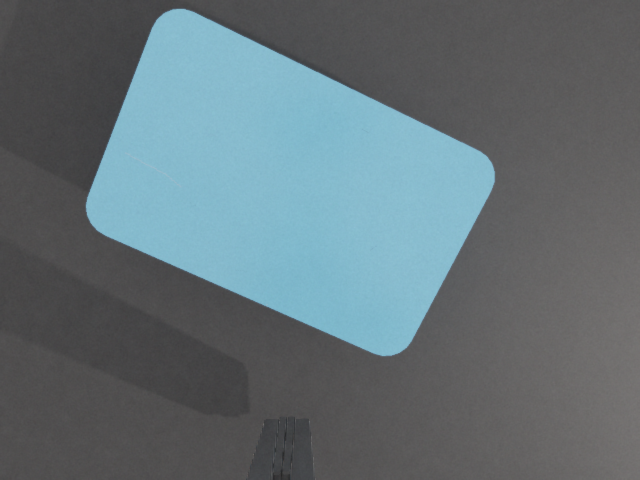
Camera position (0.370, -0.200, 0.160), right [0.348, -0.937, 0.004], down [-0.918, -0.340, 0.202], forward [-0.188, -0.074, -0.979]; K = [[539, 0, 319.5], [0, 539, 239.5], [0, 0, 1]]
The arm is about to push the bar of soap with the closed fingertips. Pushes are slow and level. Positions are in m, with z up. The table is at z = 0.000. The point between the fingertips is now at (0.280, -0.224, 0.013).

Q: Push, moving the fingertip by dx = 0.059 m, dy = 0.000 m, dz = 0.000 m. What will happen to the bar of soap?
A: It slides, and turns counterclockwise by about 25° (seen from above).

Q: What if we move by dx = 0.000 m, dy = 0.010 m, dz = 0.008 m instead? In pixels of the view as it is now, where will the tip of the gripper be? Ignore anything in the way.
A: (252, 446)

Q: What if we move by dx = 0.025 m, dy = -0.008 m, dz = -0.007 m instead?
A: (340, 367)
